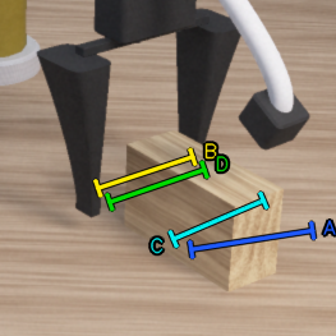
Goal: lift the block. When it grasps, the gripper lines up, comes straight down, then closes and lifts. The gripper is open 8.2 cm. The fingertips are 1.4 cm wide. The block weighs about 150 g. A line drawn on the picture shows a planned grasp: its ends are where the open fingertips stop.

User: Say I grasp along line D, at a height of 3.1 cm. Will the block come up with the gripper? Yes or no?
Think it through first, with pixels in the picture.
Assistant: Open fingertips: [109, 202] and [204, 169]
Way in: clear.
The fingers overlap it by 2.9 cm from their tips.
Width at the pads: 4.0 cm
Once gripped, the pads press on it head-on.
Weight: about 150 g
Center of mass: [200, 208], 3.9 cm horizontally from the middle of where it's gripped
The pads can hold that.
Answer: Yes
